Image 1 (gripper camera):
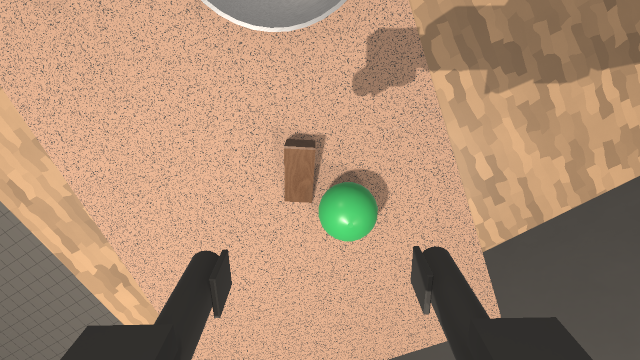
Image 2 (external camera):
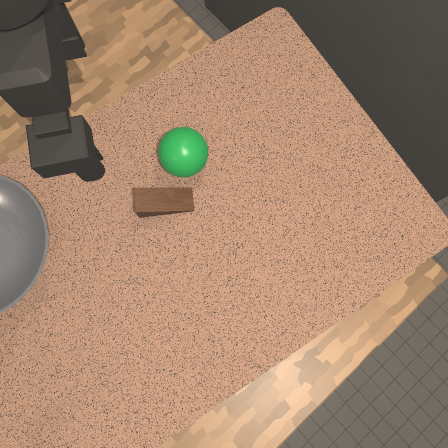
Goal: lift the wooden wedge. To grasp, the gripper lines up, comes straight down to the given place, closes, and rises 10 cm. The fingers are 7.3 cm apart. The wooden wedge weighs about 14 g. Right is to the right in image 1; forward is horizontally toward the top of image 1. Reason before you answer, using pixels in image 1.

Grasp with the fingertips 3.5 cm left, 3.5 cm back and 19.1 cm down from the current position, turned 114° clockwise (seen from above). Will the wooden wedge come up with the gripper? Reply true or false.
Open fingertips: (267, 213) and (295, 144)
Their height above the table: 0.7 cm
Way in: a finger hits the wooden wedge at (302, 148).
Answer: false
